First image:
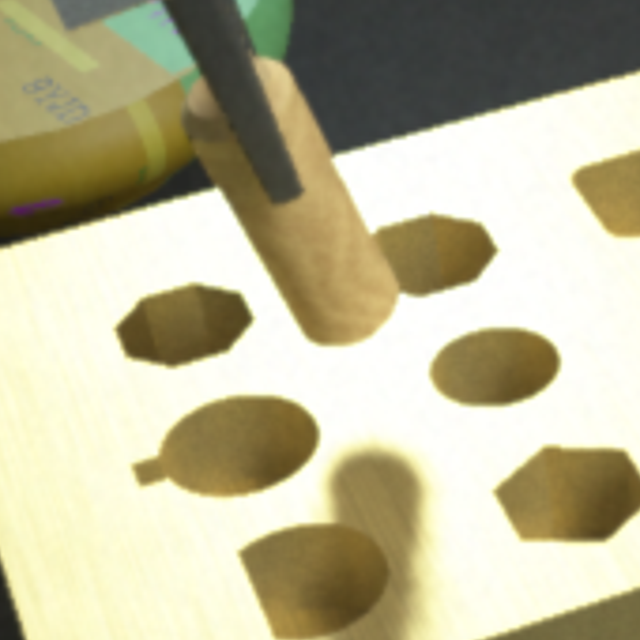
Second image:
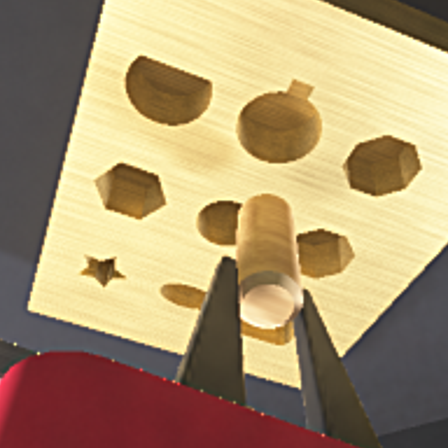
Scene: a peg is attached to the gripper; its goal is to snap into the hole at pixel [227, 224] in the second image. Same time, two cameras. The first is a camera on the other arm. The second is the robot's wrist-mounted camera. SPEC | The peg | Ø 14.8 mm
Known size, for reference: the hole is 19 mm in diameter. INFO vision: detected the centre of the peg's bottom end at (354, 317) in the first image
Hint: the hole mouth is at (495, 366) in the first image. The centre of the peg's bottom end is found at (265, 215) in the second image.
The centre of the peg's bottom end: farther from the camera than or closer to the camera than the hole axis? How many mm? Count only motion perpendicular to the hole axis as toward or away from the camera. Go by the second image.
15 mm closer
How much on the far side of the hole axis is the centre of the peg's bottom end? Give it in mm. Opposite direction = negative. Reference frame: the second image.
-15
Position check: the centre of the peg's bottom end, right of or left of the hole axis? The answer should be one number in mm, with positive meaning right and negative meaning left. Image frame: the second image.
+11
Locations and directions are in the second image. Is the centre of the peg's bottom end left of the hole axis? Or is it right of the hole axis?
right
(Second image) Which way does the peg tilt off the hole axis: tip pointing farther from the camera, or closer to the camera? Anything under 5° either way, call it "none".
farther
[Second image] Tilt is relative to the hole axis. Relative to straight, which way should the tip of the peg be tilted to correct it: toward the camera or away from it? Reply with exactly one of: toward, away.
toward
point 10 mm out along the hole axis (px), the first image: (486, 308)
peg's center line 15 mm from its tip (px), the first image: (311, 240)
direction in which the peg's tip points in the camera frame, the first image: [0.25, 0.55, 0.80]
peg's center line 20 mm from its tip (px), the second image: (266, 253)
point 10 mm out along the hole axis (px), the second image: (224, 247)
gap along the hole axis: 11 mm
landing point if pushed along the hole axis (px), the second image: (266, 189)
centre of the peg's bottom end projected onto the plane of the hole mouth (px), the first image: (366, 380)
